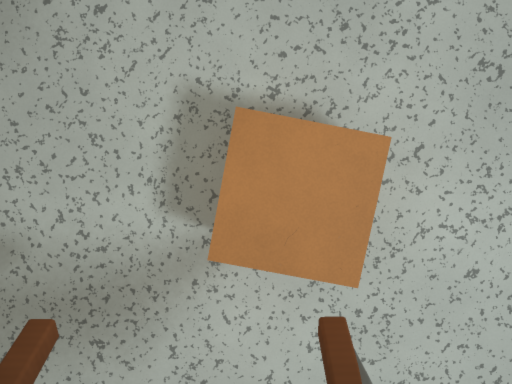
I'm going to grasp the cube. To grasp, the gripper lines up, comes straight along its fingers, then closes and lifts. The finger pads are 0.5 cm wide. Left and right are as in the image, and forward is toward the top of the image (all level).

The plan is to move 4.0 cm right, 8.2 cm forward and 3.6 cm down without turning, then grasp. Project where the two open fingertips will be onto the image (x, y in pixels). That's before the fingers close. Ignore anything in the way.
[200, 71] and [415, 69]

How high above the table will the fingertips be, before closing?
3.7 cm

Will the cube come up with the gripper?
No
